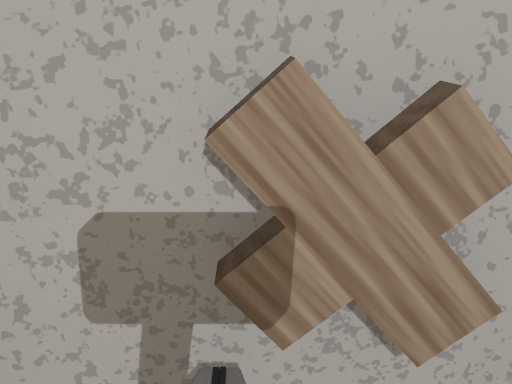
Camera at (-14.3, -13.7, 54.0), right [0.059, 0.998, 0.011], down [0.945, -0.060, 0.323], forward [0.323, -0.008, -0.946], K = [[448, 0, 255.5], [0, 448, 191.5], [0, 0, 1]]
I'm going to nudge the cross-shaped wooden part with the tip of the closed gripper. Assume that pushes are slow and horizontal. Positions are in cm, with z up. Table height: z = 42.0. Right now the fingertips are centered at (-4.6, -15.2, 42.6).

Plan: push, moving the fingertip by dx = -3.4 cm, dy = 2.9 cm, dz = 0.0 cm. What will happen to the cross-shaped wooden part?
It slides along with almost no turn.

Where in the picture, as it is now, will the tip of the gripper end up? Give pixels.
(309, 271)
